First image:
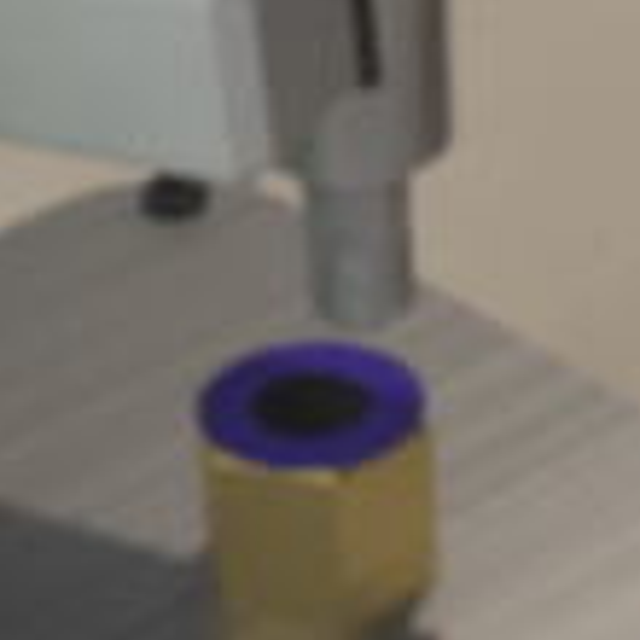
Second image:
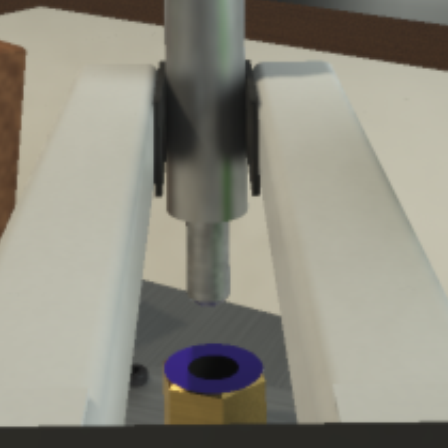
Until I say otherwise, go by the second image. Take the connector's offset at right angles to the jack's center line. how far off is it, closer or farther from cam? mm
farther, 3 mm
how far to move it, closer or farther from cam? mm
closer, 3 mm
